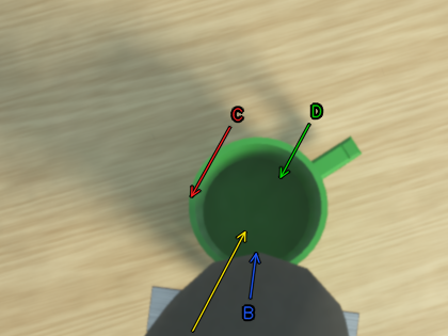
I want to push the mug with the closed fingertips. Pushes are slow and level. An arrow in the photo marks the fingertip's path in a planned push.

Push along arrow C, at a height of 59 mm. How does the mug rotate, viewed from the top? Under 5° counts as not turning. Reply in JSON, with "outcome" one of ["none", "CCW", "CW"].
{"outcome": "CCW"}
